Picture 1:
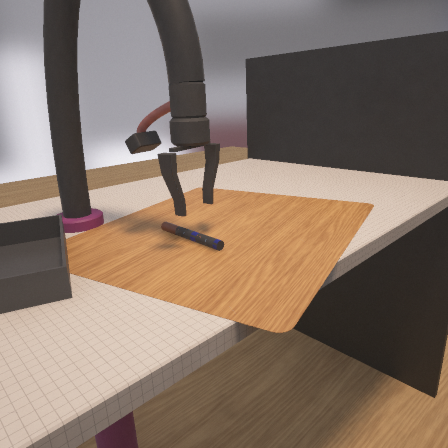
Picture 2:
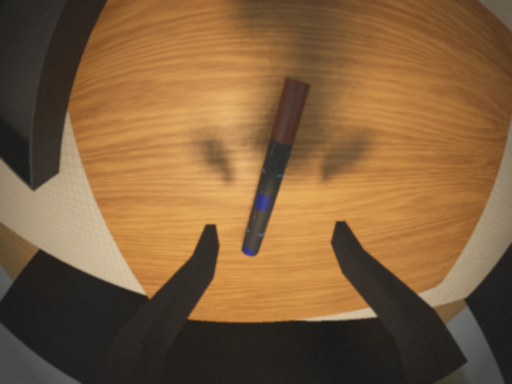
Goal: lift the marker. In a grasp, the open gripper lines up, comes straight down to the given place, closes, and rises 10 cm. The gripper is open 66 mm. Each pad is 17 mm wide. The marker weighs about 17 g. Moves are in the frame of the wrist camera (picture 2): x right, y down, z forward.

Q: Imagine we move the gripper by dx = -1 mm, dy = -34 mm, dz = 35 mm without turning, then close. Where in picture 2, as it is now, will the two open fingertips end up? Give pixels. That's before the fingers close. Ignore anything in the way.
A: (225, 178) and (315, 177)

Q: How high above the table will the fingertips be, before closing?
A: 5 mm

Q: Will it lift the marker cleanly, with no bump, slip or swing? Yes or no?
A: Yes

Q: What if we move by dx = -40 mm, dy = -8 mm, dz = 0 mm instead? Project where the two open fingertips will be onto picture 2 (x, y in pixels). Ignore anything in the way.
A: (153, 220) and (263, 220)

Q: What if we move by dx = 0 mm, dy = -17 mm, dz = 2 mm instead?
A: (218, 206) and (332, 203)

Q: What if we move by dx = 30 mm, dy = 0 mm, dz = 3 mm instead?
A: (270, 235) and (373, 229)

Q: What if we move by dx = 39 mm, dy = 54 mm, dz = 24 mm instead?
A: (280, 299) and (362, 290)

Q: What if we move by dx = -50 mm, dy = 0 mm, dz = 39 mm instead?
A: (164, 223) and (248, 224)

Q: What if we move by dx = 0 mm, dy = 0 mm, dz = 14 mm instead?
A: (221, 231) and (325, 228)

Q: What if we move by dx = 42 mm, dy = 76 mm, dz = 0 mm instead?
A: (286, 341) and (374, 327)
